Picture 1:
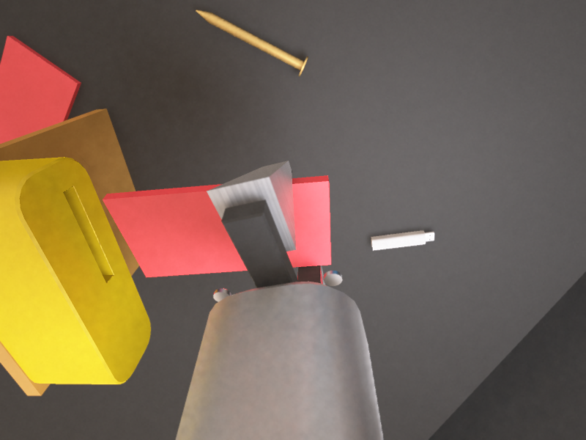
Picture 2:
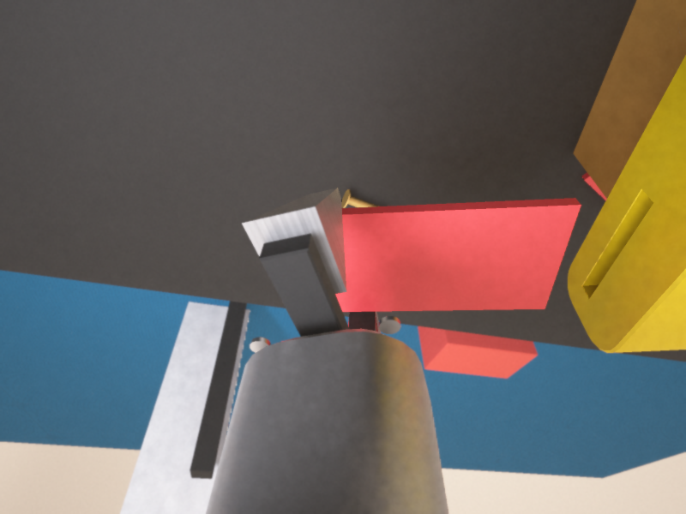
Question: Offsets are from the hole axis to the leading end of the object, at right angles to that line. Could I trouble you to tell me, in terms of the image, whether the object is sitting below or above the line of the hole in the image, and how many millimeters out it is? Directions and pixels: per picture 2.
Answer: Below, 2 mm
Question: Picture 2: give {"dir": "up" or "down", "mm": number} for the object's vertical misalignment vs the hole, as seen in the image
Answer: {"dir": "down", "mm": 2}
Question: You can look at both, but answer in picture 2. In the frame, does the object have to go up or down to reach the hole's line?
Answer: It has to go up in the frame.
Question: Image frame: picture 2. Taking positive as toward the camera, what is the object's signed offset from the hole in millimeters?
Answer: +1 mm
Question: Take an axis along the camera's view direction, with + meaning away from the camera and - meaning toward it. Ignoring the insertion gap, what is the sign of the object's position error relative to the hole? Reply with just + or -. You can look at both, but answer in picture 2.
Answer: -
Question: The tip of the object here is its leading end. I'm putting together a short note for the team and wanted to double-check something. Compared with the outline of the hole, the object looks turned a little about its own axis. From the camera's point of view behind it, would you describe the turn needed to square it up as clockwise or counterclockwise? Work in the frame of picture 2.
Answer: Clockwise
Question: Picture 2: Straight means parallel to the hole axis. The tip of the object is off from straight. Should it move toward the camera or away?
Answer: away
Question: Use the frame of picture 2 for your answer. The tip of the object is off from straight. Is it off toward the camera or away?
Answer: toward
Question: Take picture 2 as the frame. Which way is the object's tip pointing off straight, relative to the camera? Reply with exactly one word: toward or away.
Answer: toward
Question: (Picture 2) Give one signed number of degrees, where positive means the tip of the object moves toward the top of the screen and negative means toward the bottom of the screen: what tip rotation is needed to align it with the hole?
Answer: 2
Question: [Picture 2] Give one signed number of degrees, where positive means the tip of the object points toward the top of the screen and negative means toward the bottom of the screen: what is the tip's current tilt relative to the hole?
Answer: -2
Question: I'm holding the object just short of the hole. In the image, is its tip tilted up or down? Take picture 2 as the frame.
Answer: Down
